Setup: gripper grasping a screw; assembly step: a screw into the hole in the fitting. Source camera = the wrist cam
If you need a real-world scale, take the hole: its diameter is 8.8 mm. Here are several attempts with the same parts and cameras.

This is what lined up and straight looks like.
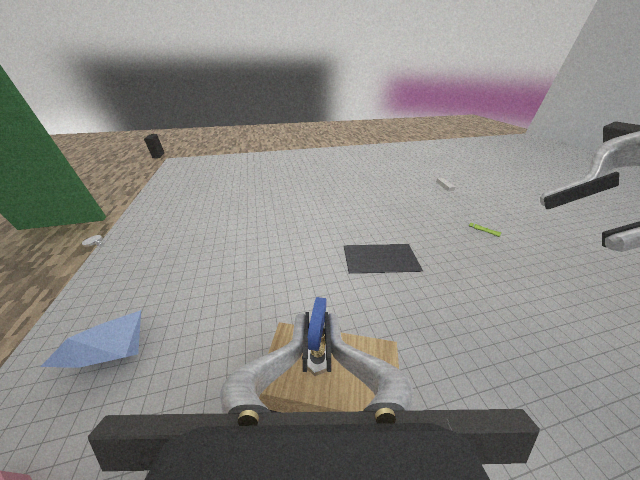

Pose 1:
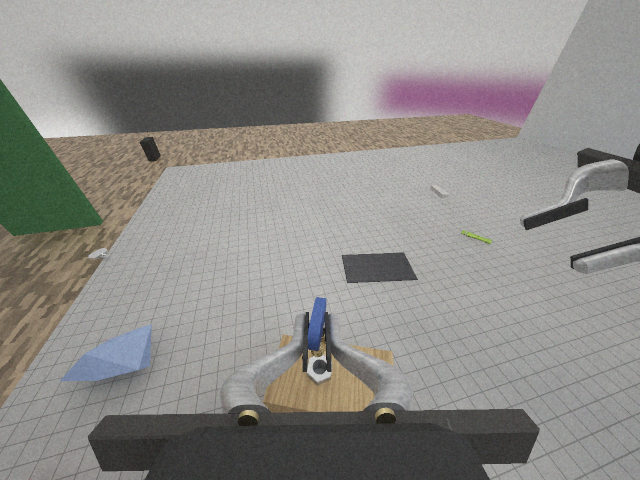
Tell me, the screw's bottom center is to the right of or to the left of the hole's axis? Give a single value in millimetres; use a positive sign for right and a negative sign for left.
-1.1
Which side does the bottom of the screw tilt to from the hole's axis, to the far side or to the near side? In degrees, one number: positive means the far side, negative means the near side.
0
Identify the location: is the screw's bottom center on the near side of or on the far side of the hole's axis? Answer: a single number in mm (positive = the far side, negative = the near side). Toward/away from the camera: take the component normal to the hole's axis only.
-0.8
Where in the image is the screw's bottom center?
[317, 350]

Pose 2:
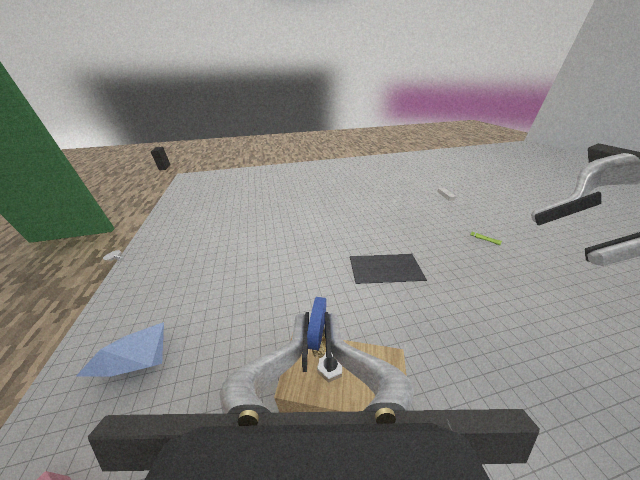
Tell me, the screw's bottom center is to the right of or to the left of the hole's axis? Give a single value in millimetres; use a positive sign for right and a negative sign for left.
-6.7
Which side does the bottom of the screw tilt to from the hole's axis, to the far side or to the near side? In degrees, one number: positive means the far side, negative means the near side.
0
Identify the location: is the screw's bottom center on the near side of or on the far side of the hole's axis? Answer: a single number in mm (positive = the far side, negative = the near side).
-3.3
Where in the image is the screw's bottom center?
[318, 351]

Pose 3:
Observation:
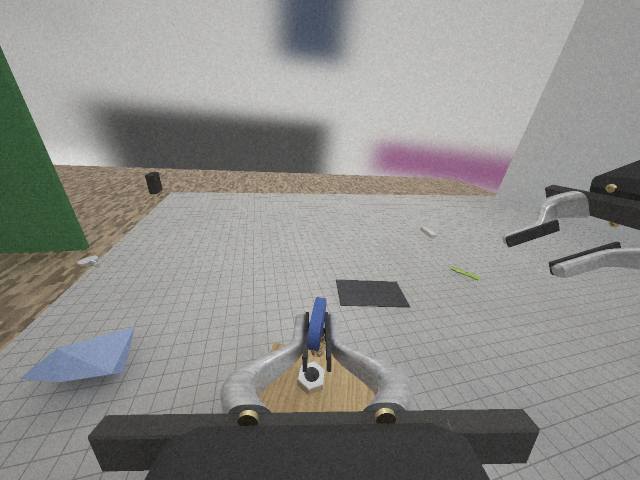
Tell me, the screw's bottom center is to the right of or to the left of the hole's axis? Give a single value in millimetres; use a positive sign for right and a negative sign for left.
+1.7
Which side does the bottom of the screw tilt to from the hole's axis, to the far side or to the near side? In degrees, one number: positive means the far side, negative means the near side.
+12
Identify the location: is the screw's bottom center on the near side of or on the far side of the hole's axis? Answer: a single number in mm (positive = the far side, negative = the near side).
+1.1
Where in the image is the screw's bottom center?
[317, 350]

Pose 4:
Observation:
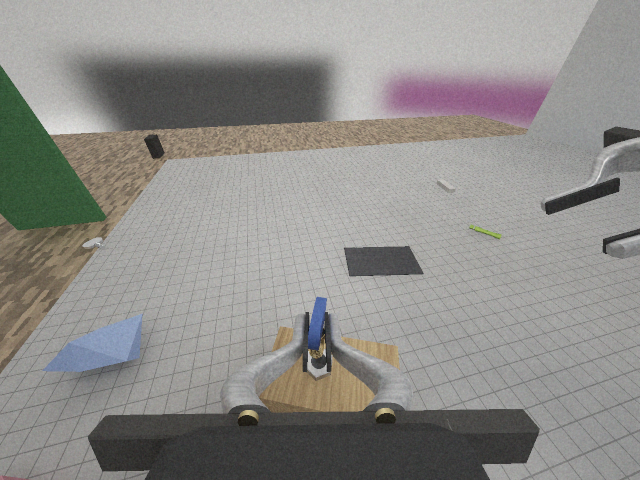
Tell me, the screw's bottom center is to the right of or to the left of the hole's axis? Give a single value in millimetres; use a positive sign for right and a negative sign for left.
-1.4
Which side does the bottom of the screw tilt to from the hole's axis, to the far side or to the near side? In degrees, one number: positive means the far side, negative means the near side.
-2
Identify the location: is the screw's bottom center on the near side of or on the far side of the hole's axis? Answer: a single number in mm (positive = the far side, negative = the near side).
+0.9
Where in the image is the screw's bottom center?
[316, 351]

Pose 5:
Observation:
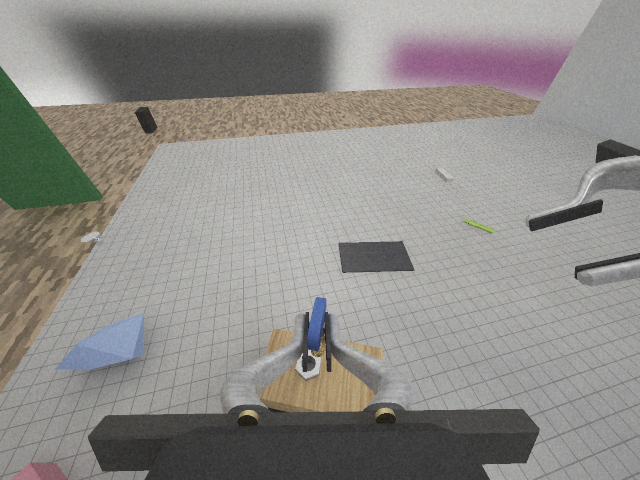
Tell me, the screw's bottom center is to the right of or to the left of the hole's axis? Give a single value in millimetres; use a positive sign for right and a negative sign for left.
+5.5
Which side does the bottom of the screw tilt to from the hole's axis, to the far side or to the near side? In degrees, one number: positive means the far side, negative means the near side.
-6
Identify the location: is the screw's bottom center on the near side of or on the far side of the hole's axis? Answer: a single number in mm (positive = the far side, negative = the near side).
-0.4
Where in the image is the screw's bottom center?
[317, 350]

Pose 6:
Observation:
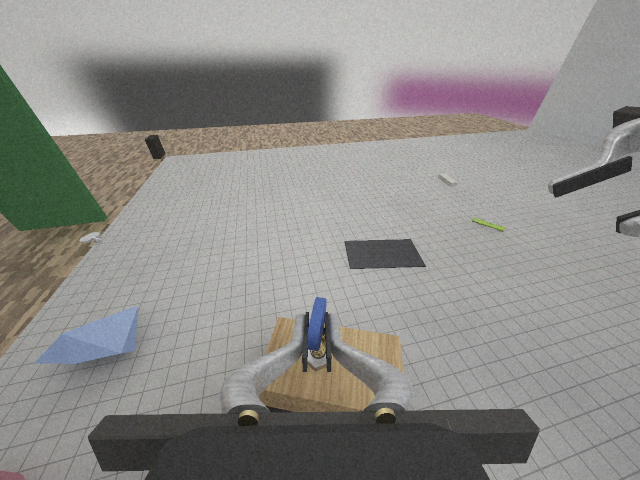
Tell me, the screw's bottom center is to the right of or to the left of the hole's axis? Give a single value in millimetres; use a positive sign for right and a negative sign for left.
+0.1
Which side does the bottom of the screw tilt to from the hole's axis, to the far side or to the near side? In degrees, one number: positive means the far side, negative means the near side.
0
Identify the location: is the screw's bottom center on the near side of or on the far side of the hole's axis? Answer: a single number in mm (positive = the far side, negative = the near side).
0.0
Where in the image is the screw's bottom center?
[318, 350]

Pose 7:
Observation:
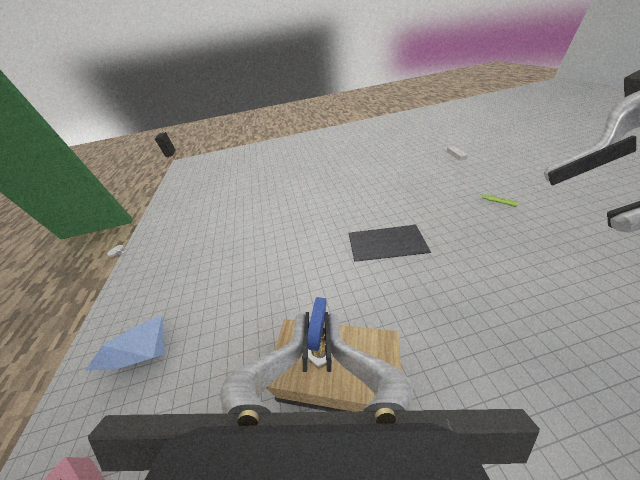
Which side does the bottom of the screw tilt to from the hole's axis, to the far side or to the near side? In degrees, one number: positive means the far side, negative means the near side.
-2
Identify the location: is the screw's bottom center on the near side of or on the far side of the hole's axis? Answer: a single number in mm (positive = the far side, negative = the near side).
-3.8
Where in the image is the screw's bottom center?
[317, 350]
